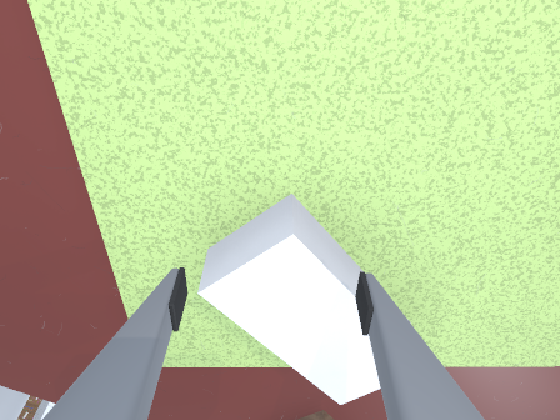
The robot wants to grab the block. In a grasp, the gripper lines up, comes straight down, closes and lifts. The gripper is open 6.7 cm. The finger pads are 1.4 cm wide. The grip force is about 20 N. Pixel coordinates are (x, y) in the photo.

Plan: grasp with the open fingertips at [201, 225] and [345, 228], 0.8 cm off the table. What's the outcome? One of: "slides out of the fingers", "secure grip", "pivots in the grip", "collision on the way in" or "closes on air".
slides out of the fingers
